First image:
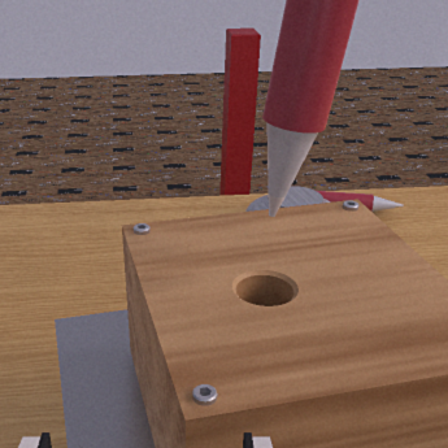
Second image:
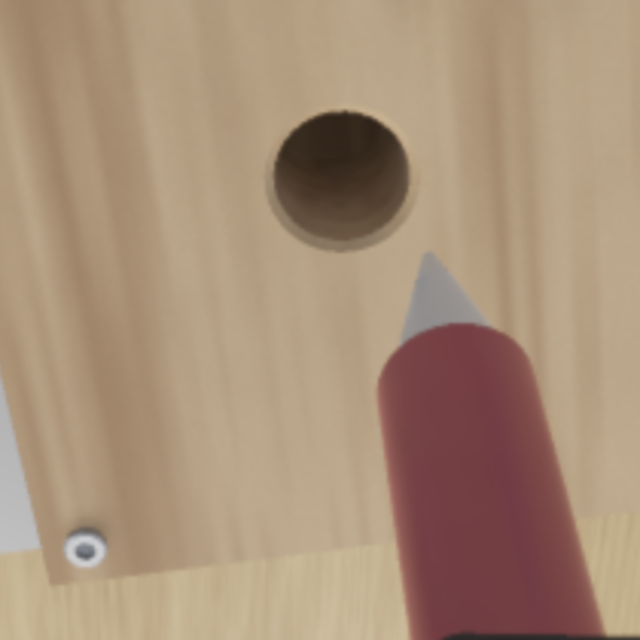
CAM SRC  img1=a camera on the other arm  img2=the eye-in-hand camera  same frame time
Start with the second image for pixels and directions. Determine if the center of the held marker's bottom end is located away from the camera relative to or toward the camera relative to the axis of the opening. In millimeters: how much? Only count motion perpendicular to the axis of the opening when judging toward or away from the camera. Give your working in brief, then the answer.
The second image: leading end at (429, 257), opening at (342, 180)
The first image: leading end at (271, 215), opening at (265, 287)
Let g be the gap along the axis, d the offset away from the second image's camera, and s the offset to the right in the second image
s ≈ 7.2 mm
In the second image it looks 9.5 mm out along the axis: 0.35 g + 0.93 d - 0.05 s = 9.5
In the first image it looks 18.8 mm out along the axis: 0.84 g + 0.27 d + 0.47 s = 18.8
Solving: g = 17.0 mm, d = 4.2 mm
So: 4.2 mm away
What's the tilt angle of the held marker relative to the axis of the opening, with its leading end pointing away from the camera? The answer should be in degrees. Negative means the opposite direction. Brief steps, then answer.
If it were straight, the held marker would be seen about 24° from end-on
It's seen about 31° from end-on
Its tail end leans 31 - 24 = 7° away from the camera, so its leading end points toward the camera
So: -7
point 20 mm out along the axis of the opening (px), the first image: (271, 219)
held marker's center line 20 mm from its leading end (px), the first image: (289, 141)
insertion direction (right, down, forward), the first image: [0.00, 0.81, 0.58]
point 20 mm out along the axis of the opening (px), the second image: (355, 248)
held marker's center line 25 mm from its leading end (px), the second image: (456, 392)
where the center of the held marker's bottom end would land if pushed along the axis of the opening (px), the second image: (412, 199)
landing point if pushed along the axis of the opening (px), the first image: (266, 270)
